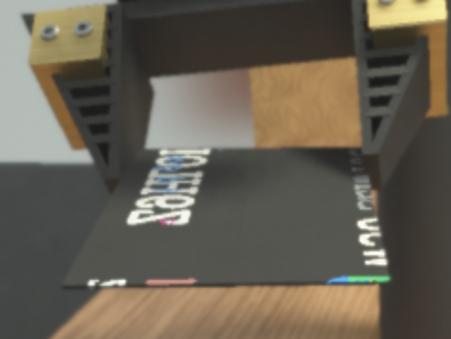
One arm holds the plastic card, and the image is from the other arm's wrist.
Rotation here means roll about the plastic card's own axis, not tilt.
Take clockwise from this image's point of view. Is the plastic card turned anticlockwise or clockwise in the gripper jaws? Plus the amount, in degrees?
clockwise, 6°
